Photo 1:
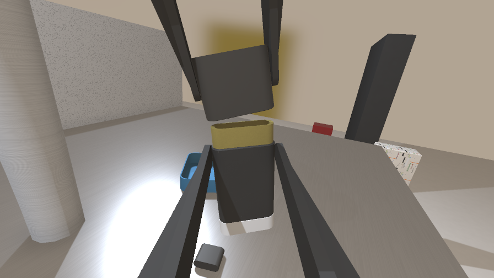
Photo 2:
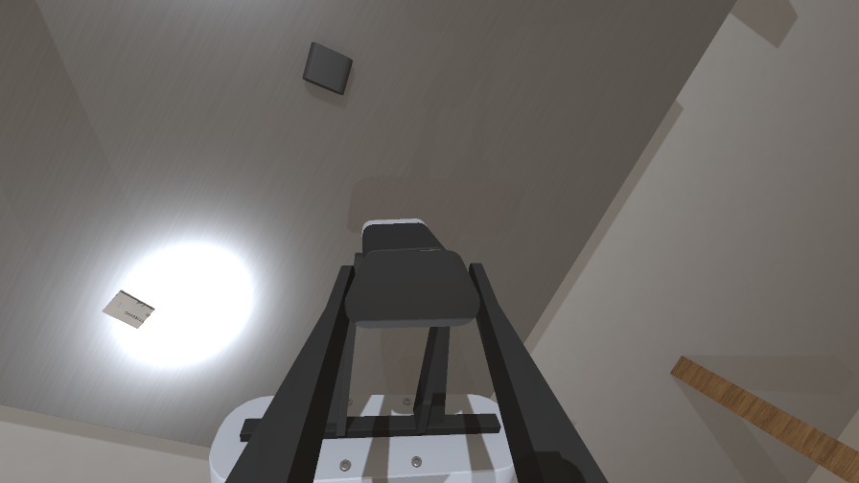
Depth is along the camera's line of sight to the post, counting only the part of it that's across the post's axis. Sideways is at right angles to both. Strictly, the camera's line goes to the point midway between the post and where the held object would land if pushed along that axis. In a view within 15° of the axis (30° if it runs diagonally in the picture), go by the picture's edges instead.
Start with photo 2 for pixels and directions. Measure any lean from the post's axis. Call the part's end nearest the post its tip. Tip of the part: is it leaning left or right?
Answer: Right.

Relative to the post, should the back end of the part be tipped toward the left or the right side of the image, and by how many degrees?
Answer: Toward the right side, 7 degrees

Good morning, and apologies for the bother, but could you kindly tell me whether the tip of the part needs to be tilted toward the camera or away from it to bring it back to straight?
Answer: Toward

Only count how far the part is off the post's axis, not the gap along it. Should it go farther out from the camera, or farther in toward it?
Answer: Farther out from the camera, 3.4 mm.
